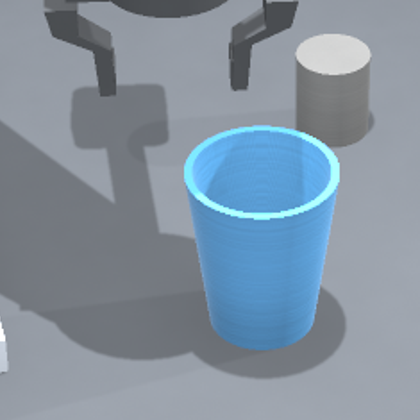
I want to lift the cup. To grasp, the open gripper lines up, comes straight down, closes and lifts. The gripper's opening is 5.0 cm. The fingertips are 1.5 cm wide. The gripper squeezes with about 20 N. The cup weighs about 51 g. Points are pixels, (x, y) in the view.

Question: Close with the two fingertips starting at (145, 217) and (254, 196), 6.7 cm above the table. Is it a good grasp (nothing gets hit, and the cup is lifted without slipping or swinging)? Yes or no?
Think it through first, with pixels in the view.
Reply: Way in: clear.
The fingers overlap it by 1.5 cm from their tips.
Width at the pads: 0.6 cm
Once gripped, the pads press on it about 10° from head-on.
Weight: about 51 g
Center of mass: (261, 248), 3.1 cm horizontally from the middle of where it's gripped
The pads can hold that.
Answer: Yes
